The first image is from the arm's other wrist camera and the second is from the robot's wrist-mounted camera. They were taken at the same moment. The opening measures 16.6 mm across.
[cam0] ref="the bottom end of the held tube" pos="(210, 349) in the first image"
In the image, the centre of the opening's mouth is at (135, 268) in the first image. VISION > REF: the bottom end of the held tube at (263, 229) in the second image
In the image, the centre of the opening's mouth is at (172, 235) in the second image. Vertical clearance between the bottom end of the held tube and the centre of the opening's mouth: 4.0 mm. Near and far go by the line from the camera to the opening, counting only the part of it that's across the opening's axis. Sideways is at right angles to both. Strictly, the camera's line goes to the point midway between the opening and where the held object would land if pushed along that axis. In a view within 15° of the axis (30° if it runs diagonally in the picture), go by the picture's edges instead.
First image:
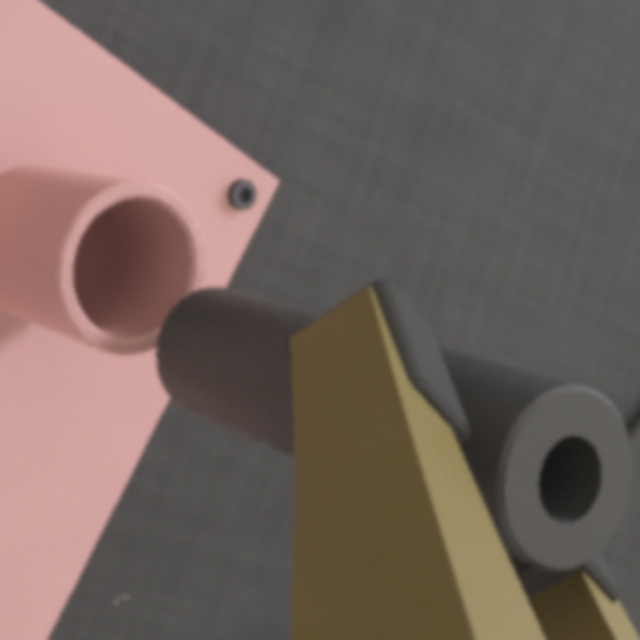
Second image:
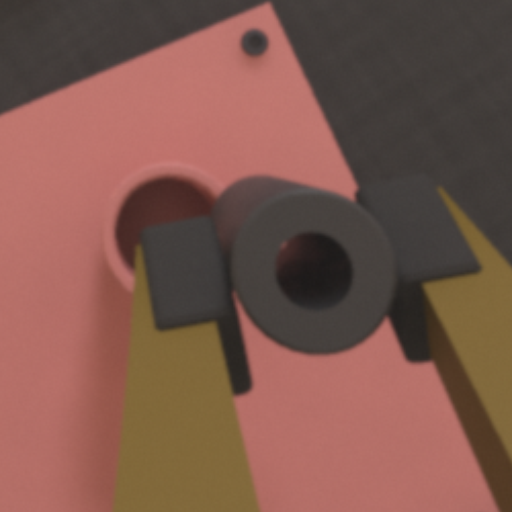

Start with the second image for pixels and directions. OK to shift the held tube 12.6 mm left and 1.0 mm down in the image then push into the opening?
Not yet. Swing the held tube's rear end 2° right, pivoting on its tip. Then make that move, and guide it straight in.
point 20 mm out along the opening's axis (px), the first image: (233, 296)
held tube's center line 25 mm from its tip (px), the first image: (339, 396)
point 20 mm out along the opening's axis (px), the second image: (179, 242)
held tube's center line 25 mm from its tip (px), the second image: (280, 244)
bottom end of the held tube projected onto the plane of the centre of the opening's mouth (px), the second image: (259, 228)
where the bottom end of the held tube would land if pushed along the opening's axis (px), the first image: (192, 343)
